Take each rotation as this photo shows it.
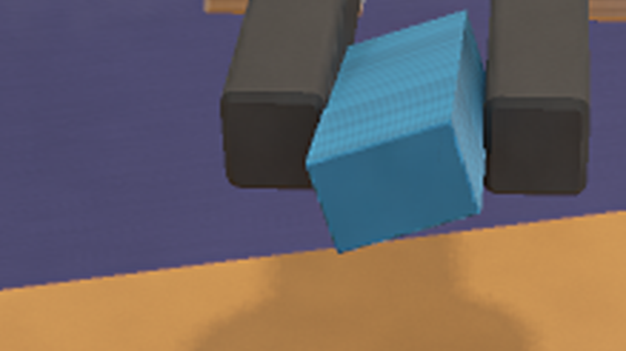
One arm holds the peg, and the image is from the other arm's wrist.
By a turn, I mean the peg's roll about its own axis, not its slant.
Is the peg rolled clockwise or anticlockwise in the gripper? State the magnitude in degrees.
Anticlockwise, 18 degrees
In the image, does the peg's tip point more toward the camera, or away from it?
Toward
